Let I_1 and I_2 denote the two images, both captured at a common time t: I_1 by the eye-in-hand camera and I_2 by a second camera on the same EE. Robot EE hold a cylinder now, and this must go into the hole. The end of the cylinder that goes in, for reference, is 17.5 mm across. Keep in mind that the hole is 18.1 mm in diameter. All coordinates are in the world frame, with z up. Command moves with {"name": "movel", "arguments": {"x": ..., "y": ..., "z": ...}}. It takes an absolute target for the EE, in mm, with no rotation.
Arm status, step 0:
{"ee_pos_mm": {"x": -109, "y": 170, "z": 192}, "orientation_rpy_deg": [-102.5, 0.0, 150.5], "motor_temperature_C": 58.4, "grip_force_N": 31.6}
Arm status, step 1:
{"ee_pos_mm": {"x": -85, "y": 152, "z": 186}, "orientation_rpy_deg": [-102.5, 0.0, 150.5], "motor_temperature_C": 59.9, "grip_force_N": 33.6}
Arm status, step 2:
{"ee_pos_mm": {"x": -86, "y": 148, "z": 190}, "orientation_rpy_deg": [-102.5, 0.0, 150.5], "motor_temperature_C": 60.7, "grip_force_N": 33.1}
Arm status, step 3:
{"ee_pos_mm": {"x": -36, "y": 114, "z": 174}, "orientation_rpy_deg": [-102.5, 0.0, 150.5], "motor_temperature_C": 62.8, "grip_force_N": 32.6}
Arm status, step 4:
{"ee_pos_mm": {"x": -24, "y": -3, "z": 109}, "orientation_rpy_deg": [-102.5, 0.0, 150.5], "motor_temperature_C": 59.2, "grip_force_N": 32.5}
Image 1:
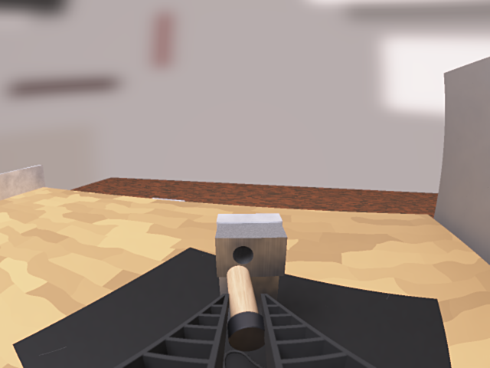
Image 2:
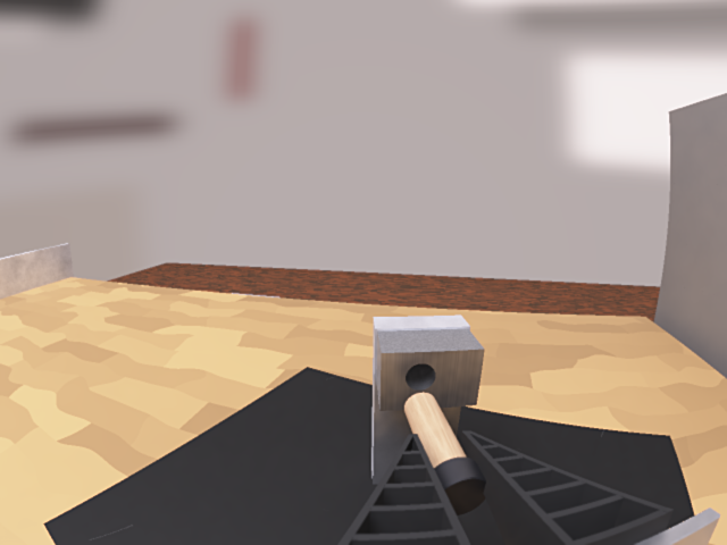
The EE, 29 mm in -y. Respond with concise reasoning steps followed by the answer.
Now at {"x": -24, "y": -3, "z": 109}
Move by {"x": 0, "y": -29, "z": 0}
x: -24 + 0 = -24
y: -3 - 29 = -32
z: 109 + 0 = 109
Answer: {"name": "movel", "arguments": {"x": -24, "y": -32, "z": 109}}
